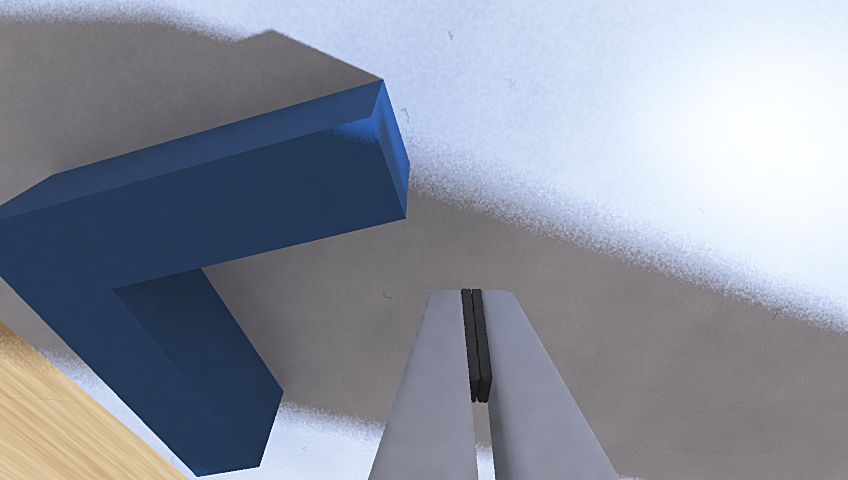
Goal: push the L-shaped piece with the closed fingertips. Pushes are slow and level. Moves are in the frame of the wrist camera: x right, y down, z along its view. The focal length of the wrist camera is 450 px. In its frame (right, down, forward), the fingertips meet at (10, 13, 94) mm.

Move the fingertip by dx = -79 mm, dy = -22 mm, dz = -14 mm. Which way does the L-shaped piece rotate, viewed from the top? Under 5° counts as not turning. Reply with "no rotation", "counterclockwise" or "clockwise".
counterclockwise

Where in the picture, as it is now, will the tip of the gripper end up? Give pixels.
(36, 188)

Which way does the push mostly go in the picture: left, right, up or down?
left

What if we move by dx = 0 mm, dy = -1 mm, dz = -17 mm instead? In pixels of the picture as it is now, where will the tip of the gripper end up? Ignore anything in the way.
(479, 305)

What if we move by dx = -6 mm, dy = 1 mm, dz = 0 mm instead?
(440, 305)

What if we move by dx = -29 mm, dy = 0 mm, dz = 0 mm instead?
(332, 300)
